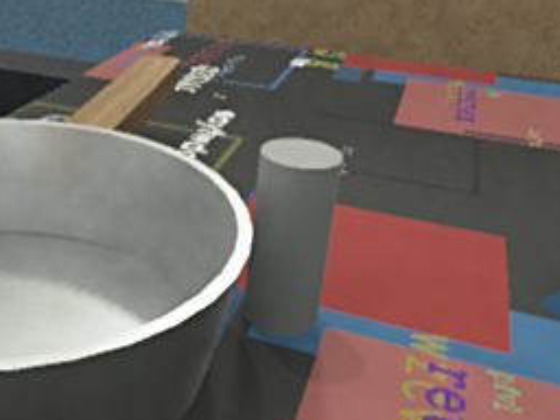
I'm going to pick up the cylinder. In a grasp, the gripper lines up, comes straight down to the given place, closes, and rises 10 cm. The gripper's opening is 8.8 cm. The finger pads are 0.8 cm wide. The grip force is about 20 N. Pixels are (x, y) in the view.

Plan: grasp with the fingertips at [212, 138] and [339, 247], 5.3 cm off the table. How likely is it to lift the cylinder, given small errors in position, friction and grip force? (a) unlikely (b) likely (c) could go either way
c
